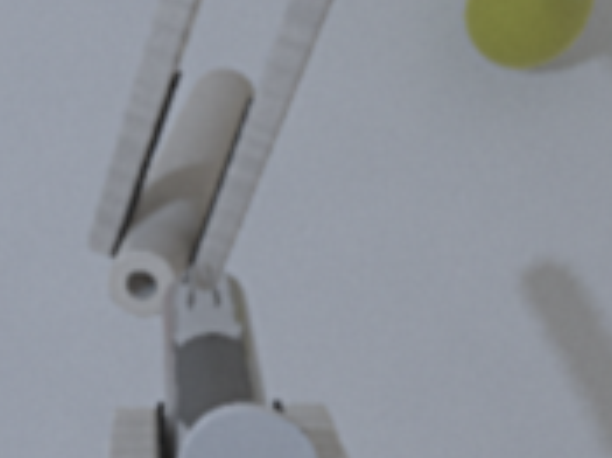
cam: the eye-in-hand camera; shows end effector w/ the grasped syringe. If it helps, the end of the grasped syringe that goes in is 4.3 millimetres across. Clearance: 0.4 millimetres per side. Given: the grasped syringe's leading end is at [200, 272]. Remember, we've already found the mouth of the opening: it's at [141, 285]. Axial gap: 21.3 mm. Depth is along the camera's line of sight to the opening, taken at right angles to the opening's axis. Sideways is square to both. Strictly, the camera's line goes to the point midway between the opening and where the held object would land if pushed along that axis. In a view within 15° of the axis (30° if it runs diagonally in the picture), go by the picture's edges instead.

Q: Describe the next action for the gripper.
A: Swing the grasped syringe's back end 7.6 degrees to the left and 9.4 degrees away from the viewer, pivoting on its tip. Shift the grasped syringe 7.3 mm to the left and 15.9 mm away from the viewer. Then slide it straight in.
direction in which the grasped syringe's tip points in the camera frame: [-0.02, -0.36, 0.93]
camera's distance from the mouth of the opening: 23.0 cm
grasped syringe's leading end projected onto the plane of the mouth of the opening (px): [221, 215]
